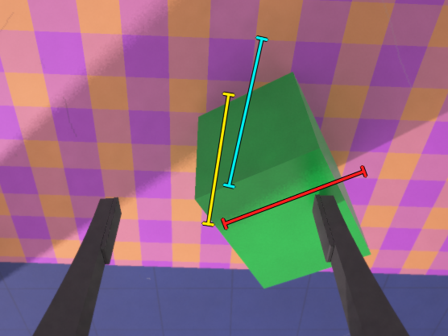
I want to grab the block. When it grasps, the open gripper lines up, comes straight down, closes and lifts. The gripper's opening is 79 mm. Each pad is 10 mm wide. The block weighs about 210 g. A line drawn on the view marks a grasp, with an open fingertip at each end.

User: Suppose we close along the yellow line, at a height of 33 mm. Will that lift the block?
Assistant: No.
